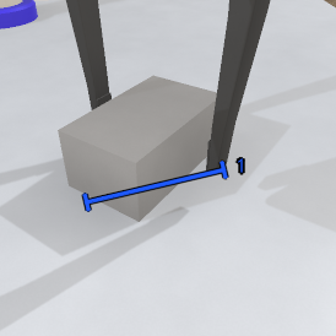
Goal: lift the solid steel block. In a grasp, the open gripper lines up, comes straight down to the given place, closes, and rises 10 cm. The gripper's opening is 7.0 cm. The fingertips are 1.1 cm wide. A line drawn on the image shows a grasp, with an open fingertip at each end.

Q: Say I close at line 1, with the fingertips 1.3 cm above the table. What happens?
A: It slips out as the fingers close.
